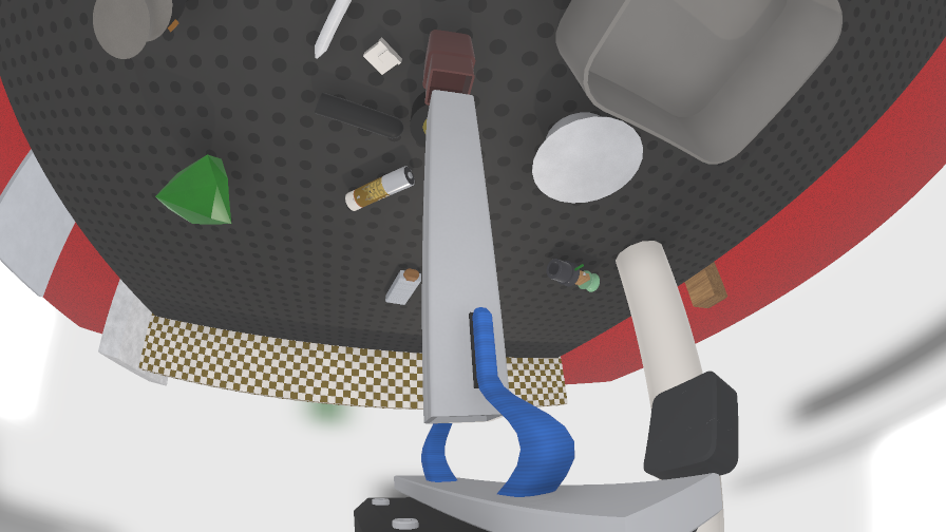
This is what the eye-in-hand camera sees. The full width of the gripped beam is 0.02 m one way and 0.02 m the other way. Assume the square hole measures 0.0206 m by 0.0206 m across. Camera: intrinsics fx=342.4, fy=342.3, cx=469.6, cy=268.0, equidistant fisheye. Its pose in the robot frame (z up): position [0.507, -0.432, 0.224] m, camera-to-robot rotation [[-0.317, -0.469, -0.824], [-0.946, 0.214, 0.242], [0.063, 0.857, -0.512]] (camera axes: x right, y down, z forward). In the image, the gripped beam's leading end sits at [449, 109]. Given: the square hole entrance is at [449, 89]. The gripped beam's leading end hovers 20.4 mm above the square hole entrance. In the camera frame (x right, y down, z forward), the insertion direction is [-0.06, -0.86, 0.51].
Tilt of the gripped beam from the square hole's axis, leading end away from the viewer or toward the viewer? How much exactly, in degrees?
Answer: 0 degrees
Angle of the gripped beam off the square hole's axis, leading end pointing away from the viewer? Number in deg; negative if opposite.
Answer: 0
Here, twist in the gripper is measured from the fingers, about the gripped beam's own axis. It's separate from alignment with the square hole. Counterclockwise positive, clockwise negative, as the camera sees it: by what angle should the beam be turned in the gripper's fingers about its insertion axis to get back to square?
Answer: -9°
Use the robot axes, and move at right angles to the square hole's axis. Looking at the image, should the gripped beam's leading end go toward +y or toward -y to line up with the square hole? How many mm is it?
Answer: 0 mm
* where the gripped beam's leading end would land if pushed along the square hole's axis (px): [448, 89]
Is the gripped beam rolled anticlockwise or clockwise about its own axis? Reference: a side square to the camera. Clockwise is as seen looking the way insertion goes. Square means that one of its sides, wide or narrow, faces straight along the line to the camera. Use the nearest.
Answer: clockwise
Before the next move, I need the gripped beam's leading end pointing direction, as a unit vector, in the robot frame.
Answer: [0.00, 0.00, -1.00]
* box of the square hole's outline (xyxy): [427, 70, 472, 107]
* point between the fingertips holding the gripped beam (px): [462, 328]
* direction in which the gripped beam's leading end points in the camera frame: [-0.06, -0.86, 0.51]
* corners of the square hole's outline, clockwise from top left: [433, 70], [472, 76], [464, 107], [427, 102]
